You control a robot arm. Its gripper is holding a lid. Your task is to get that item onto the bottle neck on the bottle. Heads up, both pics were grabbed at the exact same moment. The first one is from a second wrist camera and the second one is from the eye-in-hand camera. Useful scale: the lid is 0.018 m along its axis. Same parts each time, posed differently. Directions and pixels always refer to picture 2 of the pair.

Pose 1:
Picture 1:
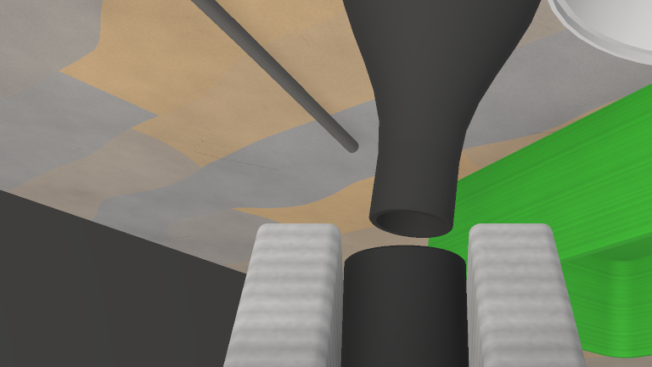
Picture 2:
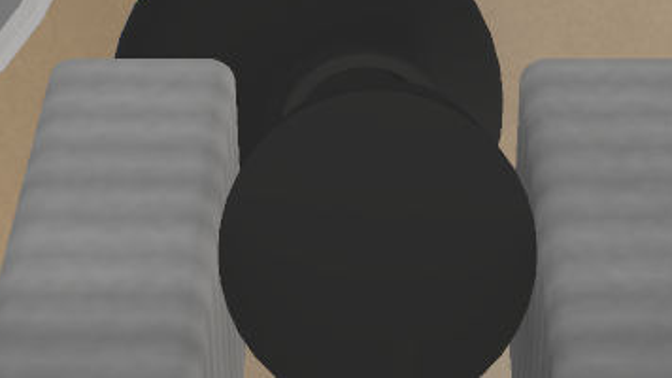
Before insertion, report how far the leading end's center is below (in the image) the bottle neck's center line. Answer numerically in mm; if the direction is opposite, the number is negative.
3
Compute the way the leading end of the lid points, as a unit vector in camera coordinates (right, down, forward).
[0.00, 0.08, 1.00]
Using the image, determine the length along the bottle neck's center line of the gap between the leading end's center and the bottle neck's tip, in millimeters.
6

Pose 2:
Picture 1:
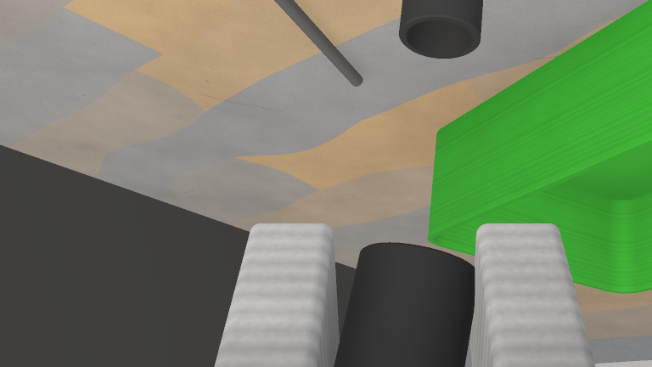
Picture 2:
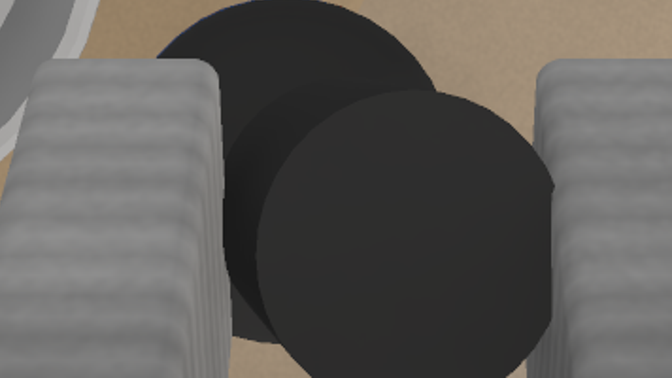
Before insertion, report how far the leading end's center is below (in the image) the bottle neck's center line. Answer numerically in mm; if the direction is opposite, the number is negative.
-4
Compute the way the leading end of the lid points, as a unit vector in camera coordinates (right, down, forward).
[-0.20, 0.08, 0.98]
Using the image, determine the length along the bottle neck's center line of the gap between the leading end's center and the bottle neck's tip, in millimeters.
30

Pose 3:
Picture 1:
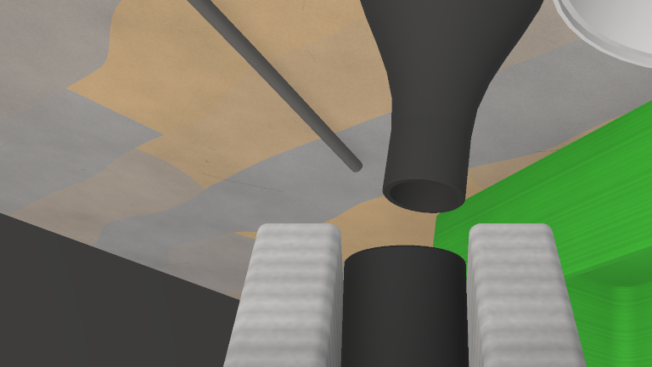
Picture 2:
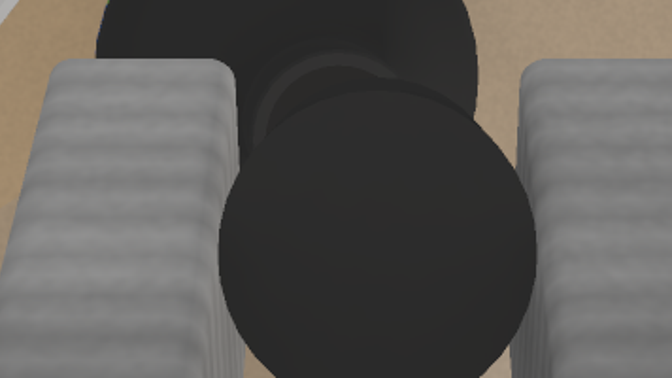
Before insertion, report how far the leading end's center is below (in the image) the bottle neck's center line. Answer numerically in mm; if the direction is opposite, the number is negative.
3
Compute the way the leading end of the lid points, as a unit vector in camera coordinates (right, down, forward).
[0.00, 0.08, 1.00]
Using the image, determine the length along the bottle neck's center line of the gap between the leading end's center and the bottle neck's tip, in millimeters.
10
